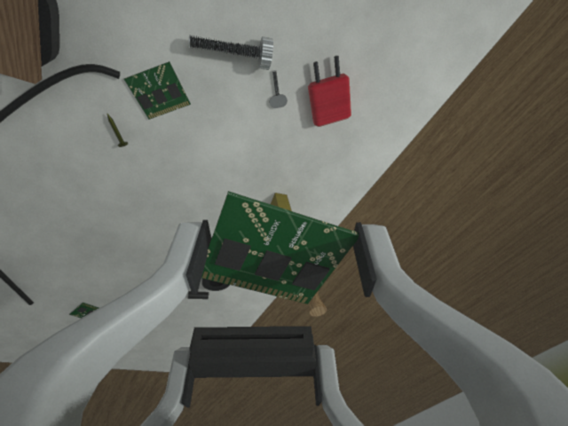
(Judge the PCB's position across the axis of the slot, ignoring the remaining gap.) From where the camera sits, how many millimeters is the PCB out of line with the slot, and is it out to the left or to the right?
2.7 mm, to the right
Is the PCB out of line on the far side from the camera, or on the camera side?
On the far side from the camera, 2.5 mm.
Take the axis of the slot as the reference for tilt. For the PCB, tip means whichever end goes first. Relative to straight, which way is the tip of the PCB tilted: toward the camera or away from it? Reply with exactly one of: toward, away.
away
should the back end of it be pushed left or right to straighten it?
left
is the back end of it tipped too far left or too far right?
right
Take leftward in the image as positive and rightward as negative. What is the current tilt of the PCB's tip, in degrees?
21°
